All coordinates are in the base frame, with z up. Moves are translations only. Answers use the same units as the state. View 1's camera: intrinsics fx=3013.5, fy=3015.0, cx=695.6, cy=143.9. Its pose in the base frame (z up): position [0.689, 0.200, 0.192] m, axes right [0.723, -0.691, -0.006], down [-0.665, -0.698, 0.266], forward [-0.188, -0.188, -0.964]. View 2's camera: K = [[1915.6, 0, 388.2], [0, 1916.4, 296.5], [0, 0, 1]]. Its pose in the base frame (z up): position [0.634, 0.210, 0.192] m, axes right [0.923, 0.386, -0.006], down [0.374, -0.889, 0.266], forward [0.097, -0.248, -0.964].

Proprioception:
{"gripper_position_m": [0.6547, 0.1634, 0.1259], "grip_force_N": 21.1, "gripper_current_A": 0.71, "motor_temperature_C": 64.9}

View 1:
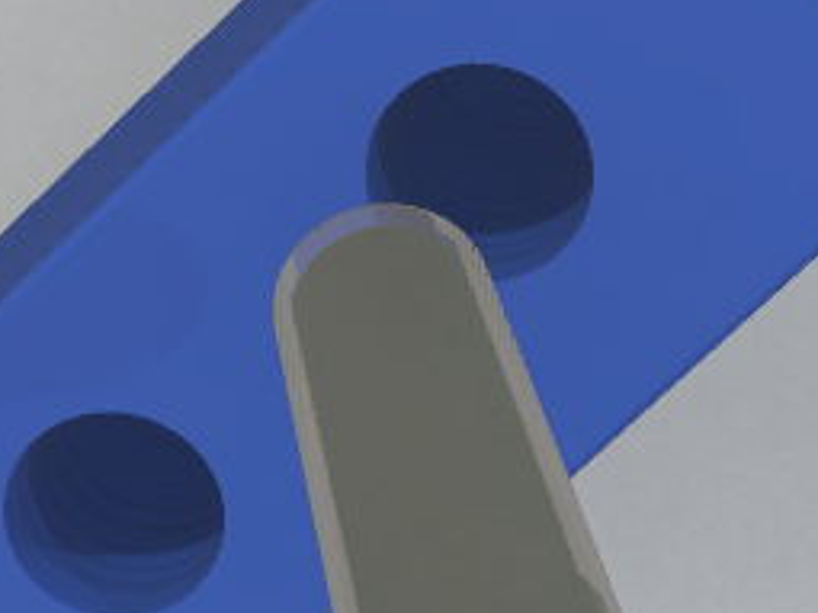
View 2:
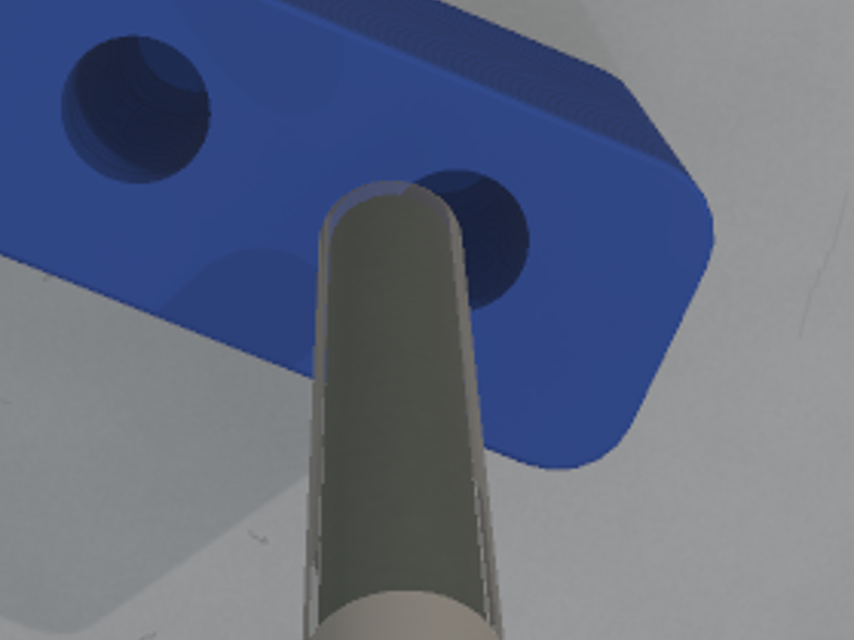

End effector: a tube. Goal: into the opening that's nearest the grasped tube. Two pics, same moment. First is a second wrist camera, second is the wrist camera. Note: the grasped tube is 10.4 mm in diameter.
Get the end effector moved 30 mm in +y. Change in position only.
[0.0000, 0.0300, 0.0000]

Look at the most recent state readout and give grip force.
21.1 N

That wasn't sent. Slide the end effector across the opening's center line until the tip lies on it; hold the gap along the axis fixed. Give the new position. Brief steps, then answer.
Now at [0.6547, 0.1634, 0.1259]
Move by [0.0055, -0.0002, 0.0000]
x: 0.6547 + 0.0055 = 0.6602
y: 0.1634 - 0.0002 = 0.1632
z: 0.1259 + 0.0000 = 0.1259
Final answer: [0.6602, 0.1632, 0.1259]
